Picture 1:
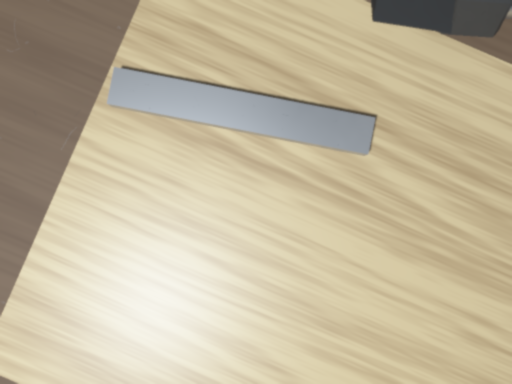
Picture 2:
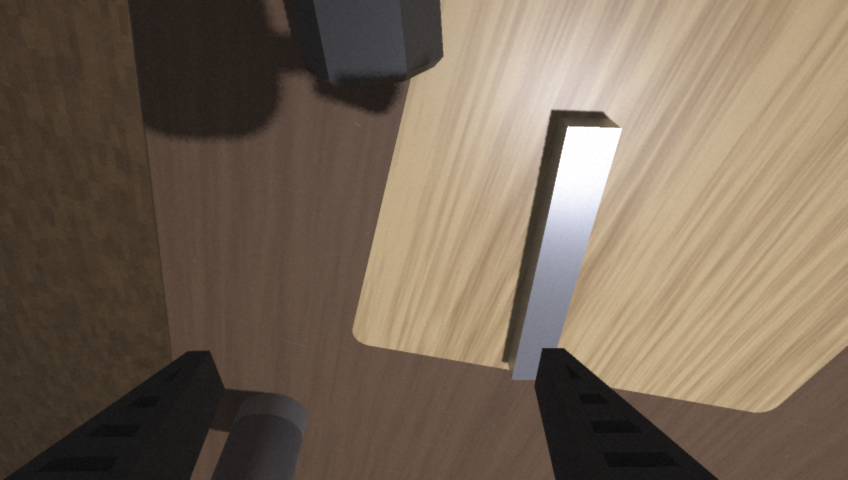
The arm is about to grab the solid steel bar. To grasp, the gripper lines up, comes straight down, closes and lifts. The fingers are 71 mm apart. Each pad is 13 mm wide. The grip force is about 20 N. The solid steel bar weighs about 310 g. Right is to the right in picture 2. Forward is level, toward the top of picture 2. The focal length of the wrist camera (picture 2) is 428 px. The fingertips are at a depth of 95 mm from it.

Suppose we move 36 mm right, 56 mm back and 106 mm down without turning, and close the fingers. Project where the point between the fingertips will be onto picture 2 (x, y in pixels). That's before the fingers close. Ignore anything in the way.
[474, 274]

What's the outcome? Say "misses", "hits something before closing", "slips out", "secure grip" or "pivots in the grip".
hits something before closing

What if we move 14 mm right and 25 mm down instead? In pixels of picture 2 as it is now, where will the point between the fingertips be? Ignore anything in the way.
[437, 295]

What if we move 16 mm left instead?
[303, 369]

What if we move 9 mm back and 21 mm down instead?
[387, 329]

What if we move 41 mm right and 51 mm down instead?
[519, 240]
